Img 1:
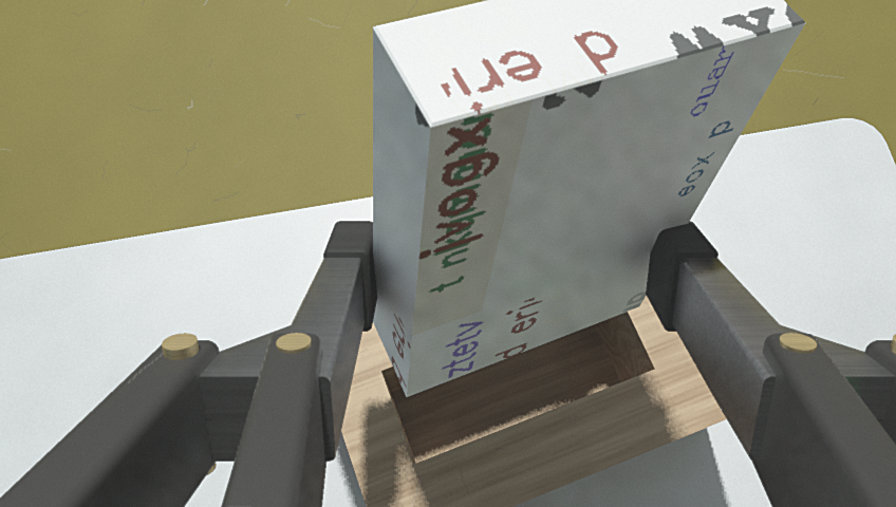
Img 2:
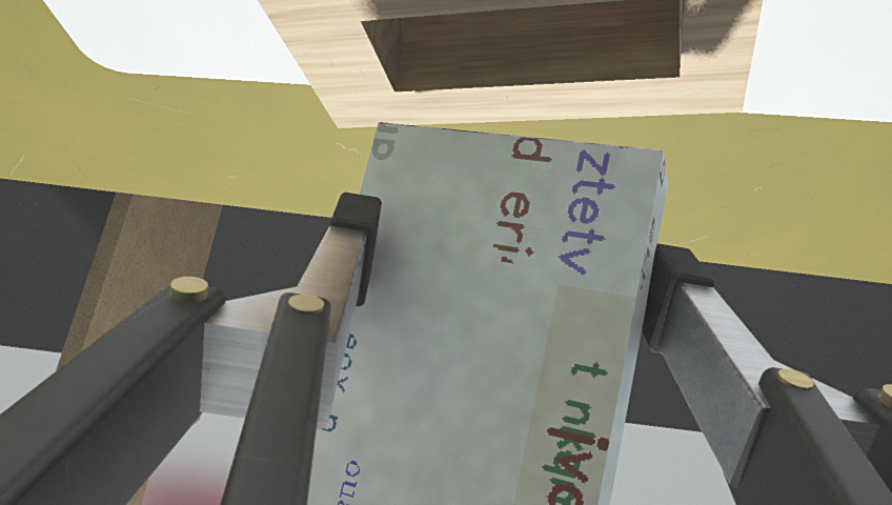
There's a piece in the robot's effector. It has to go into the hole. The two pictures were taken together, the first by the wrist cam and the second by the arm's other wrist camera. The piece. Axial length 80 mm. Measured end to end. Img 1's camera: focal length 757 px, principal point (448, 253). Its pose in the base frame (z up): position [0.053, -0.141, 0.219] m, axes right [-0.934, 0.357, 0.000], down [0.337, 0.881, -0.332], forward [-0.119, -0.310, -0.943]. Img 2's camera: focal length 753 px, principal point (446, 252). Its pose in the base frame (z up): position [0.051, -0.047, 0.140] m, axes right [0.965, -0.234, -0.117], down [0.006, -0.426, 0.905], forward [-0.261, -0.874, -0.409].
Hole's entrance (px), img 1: (518, 369)
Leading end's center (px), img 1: (509, 315)
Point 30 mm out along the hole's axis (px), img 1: (531, 342)
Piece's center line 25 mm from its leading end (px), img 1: (528, 252)
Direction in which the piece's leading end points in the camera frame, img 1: [-0.08, 0.55, 0.83]
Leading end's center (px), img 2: (521, 151)
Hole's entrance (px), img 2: (522, 49)
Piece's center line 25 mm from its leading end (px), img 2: (495, 270)
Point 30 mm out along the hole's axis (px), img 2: (509, 177)
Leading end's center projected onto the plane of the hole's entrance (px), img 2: (528, 78)
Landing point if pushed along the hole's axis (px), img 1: (503, 334)
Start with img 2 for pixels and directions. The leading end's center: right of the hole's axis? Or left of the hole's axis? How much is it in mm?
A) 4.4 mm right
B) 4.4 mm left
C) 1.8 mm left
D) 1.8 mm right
D
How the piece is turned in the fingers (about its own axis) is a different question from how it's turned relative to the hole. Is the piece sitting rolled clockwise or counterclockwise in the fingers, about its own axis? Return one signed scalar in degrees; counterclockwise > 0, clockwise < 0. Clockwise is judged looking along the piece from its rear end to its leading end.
+24
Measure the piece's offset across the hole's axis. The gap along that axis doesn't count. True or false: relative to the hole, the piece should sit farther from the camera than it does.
False
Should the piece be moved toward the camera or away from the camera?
toward the camera
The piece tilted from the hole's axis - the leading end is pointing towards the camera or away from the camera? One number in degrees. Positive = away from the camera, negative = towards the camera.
-14
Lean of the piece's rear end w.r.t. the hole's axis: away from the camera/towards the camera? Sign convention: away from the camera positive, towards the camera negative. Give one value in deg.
+14
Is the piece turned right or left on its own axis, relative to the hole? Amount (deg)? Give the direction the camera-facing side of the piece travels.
3 deg left
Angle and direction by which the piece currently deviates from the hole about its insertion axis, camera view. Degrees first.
3° counterclockwise
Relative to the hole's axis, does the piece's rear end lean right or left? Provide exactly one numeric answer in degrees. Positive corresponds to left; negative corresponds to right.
+7
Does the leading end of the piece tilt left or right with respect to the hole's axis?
Right
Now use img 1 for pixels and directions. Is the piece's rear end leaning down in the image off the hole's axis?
No
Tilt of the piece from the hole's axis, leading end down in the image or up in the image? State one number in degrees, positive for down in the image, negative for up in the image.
+14
